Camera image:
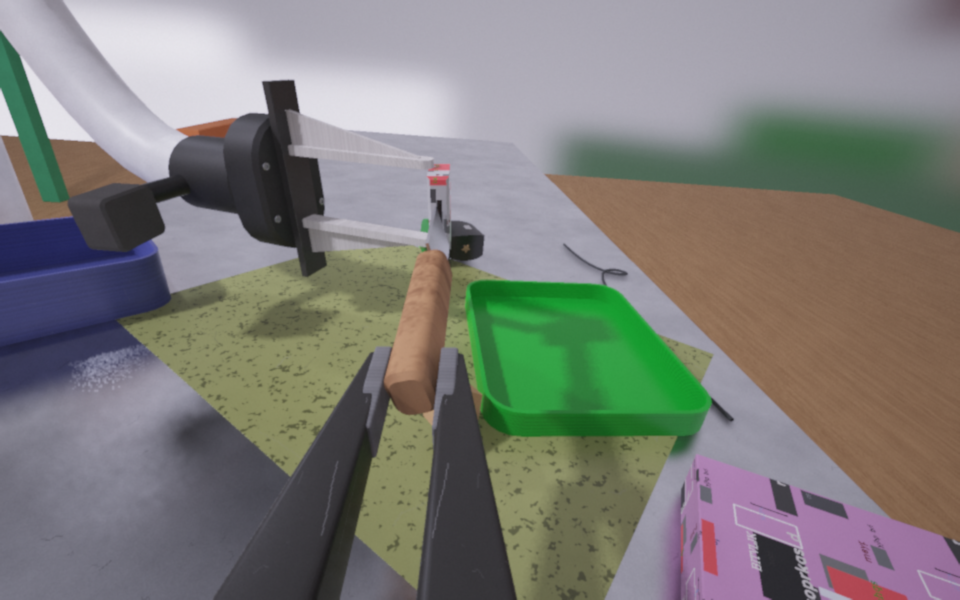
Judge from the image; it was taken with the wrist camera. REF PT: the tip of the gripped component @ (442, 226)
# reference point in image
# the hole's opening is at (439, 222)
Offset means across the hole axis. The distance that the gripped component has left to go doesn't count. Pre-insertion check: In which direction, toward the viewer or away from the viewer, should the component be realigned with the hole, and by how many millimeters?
Toward the viewer, 2 mm
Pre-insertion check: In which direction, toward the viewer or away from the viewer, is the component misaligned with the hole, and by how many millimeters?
Away from the viewer, 2 mm
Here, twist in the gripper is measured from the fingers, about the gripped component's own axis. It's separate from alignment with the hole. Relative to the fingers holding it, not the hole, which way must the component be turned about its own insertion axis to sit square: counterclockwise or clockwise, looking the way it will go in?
Clockwise
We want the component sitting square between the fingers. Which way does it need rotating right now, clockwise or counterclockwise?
It needs rotating clockwise, by 15°.
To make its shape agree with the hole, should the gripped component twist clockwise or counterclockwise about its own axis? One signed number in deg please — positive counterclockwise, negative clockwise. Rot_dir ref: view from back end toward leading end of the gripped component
-15
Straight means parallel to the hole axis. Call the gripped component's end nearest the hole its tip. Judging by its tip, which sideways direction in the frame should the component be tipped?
Left
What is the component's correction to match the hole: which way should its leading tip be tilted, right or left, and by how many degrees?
Left, 2 degrees
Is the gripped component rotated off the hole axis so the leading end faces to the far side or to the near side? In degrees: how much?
near side, 4°
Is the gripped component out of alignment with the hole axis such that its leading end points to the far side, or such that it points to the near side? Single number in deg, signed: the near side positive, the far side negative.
4
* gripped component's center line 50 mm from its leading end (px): (434, 269)
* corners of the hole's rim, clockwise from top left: (436, 199), (441, 199), (443, 244), (437, 244)
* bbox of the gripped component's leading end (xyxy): [434, 206, 449, 245]
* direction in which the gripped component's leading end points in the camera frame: [0.02, -0.55, 0.83]
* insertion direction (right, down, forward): [-0.03, -0.50, 0.87]
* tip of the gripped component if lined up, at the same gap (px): (439, 223)
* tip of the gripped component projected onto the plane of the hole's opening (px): (442, 226)
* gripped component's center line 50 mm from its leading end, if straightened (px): (438, 263)
